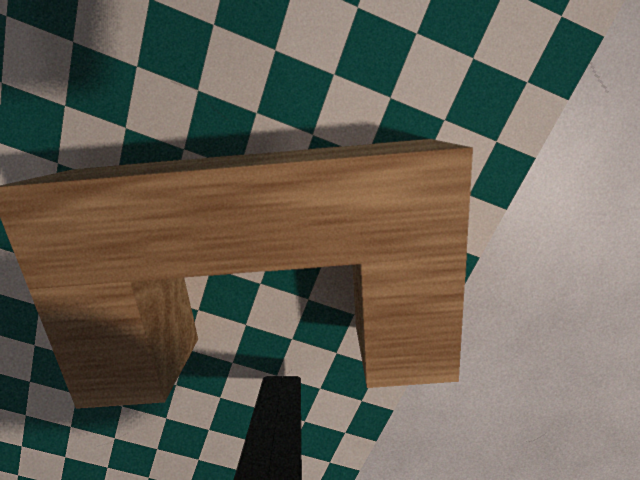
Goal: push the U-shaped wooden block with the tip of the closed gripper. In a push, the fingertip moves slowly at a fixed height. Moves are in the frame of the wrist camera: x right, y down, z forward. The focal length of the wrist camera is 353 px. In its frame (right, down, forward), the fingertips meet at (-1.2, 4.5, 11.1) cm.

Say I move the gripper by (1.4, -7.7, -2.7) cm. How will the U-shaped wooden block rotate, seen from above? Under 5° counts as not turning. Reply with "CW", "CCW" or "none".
CCW
